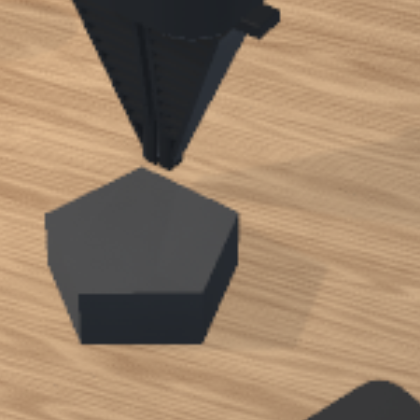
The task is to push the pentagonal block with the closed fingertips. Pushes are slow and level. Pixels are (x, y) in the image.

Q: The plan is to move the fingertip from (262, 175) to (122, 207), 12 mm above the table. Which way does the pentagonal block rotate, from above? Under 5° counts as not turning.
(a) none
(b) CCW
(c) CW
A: b
